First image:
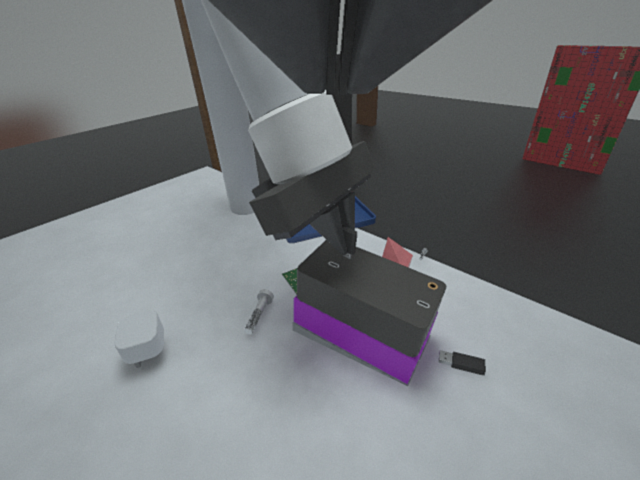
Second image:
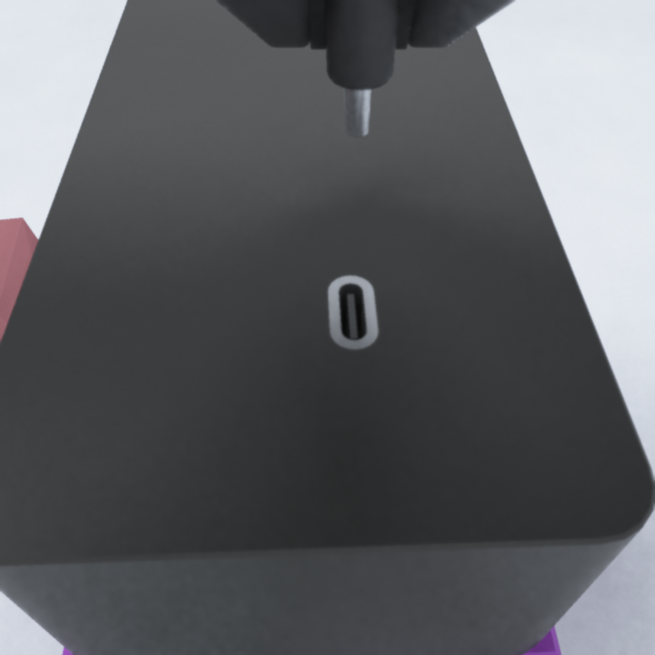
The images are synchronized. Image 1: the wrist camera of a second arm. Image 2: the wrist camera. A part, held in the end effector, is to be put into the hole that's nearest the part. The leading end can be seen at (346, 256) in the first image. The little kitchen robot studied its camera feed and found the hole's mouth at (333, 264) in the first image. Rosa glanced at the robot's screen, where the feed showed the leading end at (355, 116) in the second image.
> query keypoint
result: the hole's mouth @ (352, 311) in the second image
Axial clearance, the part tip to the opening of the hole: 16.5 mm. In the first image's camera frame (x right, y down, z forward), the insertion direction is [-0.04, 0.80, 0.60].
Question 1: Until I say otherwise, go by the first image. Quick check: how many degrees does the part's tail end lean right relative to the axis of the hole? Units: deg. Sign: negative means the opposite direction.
0
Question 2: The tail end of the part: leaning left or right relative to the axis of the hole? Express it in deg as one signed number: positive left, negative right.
0
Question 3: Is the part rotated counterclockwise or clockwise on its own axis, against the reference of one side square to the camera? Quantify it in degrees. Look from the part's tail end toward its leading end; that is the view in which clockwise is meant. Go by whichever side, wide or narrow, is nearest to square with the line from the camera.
Can't tell exactly from this view: probably between 34° clockwise and 7° counterclockwise. I'd look again from closer, or from another side.
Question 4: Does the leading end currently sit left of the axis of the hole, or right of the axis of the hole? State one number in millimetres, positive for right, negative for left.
11
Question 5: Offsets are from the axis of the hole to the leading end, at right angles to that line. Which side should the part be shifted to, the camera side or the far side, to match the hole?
The far side, 6 mm.
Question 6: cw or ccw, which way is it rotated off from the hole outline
cw
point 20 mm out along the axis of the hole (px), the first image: (335, 248)
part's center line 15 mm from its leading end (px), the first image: (348, 243)
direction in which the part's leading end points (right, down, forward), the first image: [-0.04, 0.80, 0.60]
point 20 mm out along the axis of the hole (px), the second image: (359, 162)
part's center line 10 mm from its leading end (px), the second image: (359, 22)
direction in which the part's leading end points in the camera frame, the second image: [0.00, 0.65, 0.76]
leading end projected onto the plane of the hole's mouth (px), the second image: (351, 233)
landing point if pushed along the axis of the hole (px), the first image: (345, 270)
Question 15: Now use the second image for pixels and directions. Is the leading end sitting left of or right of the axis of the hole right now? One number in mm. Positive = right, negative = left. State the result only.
0
